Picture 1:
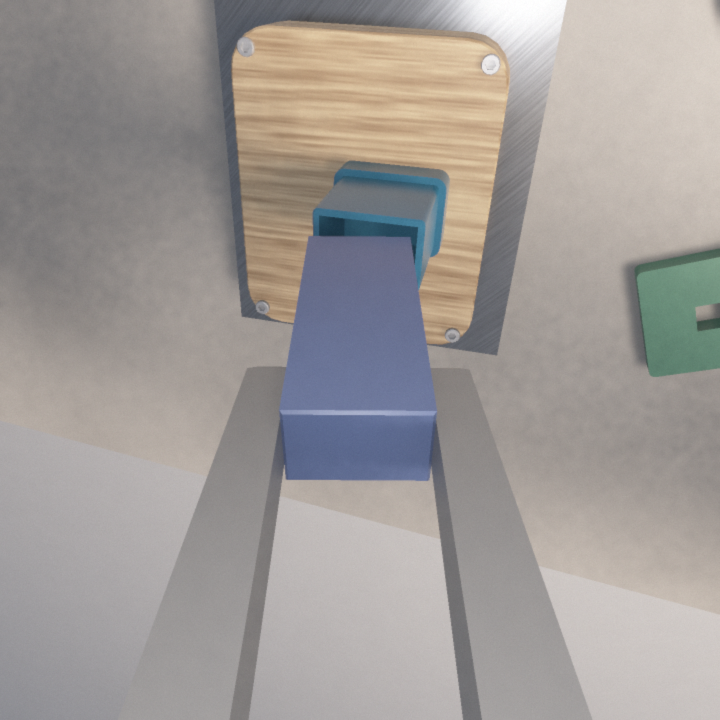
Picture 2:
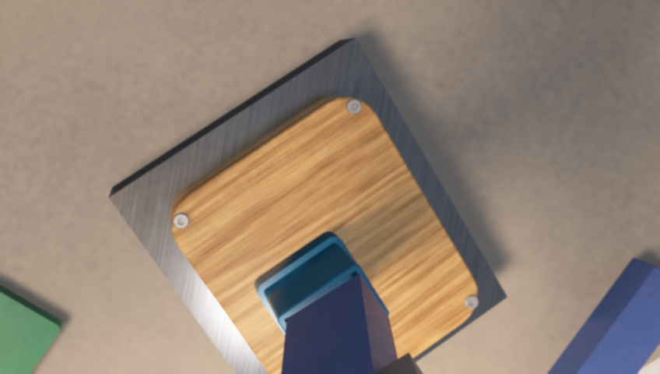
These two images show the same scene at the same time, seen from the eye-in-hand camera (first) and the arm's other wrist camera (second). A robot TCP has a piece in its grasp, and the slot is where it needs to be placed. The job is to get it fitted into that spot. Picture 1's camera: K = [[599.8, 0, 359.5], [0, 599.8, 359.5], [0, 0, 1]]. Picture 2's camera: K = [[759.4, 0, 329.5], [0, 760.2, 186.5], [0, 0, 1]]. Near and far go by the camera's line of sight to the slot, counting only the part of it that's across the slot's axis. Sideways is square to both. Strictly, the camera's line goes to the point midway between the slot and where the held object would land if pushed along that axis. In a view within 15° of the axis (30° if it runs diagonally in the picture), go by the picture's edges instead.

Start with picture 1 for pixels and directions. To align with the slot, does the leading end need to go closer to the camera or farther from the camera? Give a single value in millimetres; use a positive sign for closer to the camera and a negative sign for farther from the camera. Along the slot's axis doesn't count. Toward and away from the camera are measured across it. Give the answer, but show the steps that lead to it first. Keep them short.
Picture 1: leading end at [359, 264], slot at [366, 251]
Picture 2: leading end at [337, 316], slot at [334, 316]
Let g be the gap along the axis, d the offset away from picture 1's camera, and s the offset to the right in picture 1
s ≈ 0.0 mm
In picture 1 it looks 3.6 mm out along the axis: 0.44 g + 0.9 d = 3.6
In picture 2 it looks 0.5 mm out along the axis: 0.39 g - 0.82 d - 0.42 s = 0.5
Solving: g = 4.8 mm, d = 1.7 mm
Answer: 1.7
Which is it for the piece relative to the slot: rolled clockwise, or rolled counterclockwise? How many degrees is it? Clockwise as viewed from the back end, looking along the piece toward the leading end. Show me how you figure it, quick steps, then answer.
Across its leading end, its midline runs from [312, 264] to [406, 265]
Matched to the slot, that would run from [312, 263] to [406, 266]
So it's rolled about 1° counterclockwise
Answer: 1° counterclockwise
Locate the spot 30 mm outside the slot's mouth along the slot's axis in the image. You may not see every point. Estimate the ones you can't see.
[335, 307]
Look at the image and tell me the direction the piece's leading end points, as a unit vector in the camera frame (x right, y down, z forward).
[0.00, -0.59, 0.81]
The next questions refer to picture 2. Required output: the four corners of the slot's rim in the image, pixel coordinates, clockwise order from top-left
[283, 319], [355, 270], [383, 314], [313, 363]
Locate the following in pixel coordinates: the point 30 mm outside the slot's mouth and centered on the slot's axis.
[362, 354]
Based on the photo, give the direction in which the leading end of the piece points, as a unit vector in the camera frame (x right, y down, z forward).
[-0.01, -0.24, 0.97]
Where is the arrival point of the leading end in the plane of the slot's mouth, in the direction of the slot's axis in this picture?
[333, 311]
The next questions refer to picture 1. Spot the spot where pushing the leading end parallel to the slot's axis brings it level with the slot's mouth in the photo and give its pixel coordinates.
[363, 257]
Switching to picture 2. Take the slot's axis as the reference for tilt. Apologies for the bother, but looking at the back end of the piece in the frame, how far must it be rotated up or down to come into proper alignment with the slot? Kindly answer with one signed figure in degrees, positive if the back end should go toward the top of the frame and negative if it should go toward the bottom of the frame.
+5°
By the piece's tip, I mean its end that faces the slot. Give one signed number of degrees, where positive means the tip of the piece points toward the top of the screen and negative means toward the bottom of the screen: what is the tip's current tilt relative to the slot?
5
